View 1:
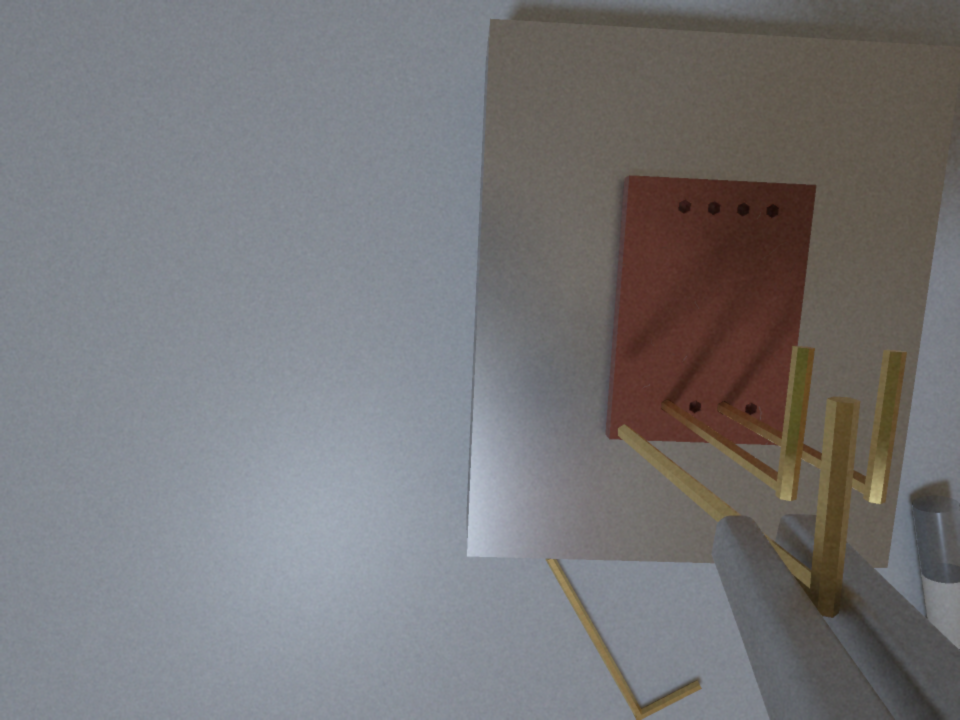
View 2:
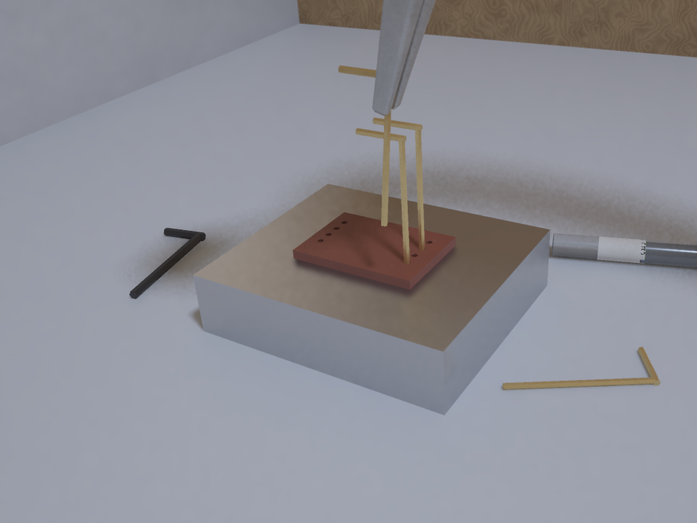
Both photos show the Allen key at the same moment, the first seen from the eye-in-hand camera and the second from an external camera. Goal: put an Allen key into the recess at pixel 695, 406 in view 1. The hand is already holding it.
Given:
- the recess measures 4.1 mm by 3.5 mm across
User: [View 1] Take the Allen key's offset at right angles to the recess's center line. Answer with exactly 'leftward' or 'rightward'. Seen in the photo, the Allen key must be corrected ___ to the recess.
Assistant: rightward
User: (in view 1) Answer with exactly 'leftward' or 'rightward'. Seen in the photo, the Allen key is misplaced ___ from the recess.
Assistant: leftward
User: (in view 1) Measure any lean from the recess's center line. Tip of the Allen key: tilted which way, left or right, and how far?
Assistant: 6° to the left
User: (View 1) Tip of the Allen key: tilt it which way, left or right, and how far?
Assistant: 6° to the right
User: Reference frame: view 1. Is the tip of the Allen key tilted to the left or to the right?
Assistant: The tip is tilted to the left.
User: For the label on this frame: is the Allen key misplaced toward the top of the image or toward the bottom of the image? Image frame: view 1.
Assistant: Top
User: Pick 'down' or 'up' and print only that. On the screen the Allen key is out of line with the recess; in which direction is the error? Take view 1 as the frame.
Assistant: up
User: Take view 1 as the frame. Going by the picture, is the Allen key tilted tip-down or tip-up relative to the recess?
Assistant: tip-up
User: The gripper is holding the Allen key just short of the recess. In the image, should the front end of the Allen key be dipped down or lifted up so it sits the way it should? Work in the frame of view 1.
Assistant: down
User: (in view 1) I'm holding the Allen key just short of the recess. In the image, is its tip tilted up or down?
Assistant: Up
